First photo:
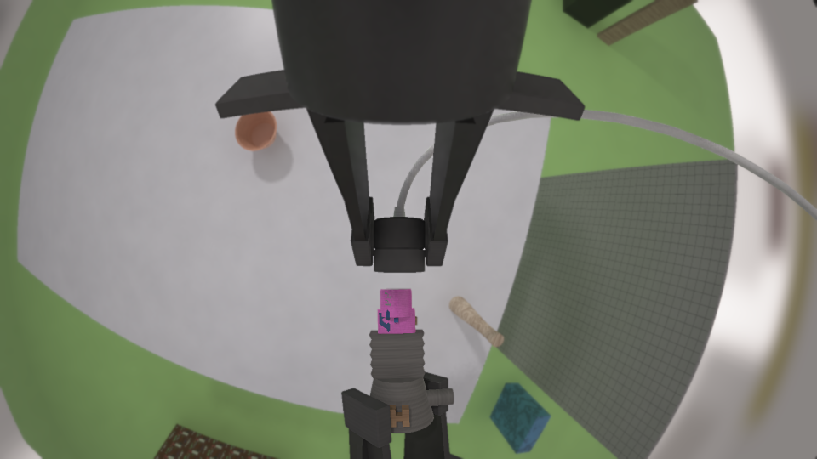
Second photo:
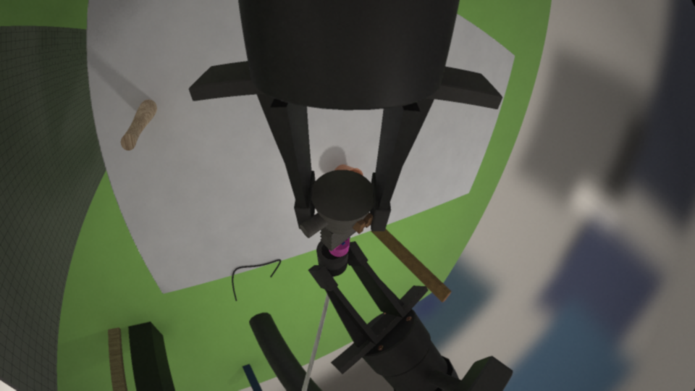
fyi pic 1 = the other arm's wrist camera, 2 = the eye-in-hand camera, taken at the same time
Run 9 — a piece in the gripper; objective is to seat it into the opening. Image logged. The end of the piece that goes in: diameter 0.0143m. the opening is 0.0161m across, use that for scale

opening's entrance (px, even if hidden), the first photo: [399, 271]
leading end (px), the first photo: [395, 289]
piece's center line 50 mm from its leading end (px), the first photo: [398, 393]
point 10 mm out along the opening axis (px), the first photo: [399, 292]
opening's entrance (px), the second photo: [332, 249]
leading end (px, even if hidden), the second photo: [338, 247]
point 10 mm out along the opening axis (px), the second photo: [332, 242]
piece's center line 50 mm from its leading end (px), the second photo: [342, 208]
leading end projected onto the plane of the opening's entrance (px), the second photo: [338, 253]
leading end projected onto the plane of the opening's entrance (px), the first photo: [395, 272]
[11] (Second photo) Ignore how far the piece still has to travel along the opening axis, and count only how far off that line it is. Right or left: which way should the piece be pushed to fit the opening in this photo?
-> It should be pushed to the left.
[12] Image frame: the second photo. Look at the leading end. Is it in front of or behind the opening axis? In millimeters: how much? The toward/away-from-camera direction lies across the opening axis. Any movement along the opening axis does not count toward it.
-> in front, 2.8 mm
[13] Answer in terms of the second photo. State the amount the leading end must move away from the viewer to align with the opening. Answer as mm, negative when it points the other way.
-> 2.8
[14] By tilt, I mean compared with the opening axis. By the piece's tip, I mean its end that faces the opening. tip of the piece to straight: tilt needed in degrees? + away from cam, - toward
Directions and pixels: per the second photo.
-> -4°
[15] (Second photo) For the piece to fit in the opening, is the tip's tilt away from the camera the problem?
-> Yes
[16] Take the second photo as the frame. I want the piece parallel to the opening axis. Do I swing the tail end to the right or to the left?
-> left
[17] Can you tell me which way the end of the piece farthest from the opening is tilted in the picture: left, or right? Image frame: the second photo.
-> Right
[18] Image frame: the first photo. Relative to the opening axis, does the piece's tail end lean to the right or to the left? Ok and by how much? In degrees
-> right, 1°
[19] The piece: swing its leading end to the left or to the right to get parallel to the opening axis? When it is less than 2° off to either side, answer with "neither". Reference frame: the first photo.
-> neither
